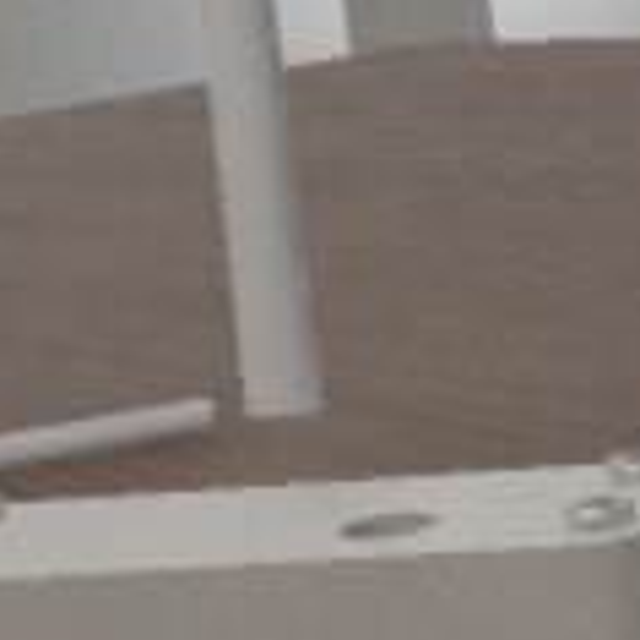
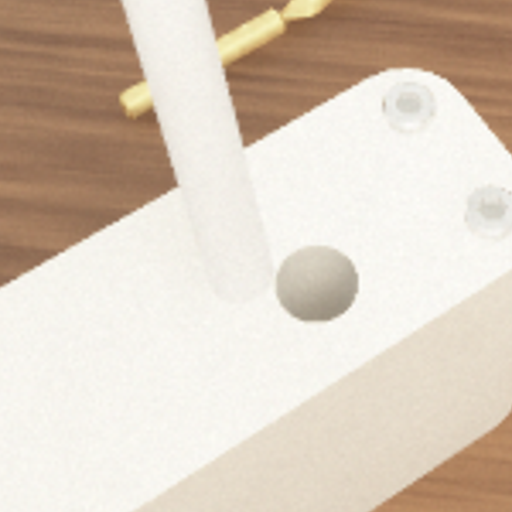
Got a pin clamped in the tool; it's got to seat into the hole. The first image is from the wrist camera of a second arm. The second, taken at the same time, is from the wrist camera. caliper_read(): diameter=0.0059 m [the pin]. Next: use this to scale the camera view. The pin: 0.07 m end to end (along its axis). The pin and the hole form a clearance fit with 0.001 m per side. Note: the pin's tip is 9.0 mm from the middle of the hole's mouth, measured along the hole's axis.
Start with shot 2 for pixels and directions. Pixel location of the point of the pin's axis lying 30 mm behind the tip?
(182, 64)
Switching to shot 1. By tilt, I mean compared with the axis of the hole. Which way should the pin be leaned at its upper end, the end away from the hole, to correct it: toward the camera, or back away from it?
Toward the camera
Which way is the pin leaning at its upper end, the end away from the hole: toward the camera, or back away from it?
Back away from it
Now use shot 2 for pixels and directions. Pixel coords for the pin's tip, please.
(242, 276)
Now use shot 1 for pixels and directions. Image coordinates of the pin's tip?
(285, 417)
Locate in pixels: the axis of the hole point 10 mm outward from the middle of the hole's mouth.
(371, 398)
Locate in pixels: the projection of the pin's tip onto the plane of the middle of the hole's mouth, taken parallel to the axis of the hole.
(301, 530)
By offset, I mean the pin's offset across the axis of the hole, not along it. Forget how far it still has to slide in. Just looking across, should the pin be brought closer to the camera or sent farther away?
closer
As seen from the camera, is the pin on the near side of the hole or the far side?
far
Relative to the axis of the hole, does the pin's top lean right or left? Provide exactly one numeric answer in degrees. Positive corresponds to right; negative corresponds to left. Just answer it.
1.3
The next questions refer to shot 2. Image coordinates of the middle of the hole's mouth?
(316, 283)
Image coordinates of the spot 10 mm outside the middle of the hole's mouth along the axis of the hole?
(313, 233)
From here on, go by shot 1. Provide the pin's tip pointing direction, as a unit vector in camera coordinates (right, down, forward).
[0.12, 0.99, -0.02]
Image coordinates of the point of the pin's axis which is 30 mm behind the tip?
(240, 31)
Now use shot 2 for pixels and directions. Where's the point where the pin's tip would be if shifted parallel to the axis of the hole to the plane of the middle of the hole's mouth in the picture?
(247, 321)
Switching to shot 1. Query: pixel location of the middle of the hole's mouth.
(388, 526)
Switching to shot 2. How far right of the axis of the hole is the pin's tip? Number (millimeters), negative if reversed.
-6.7
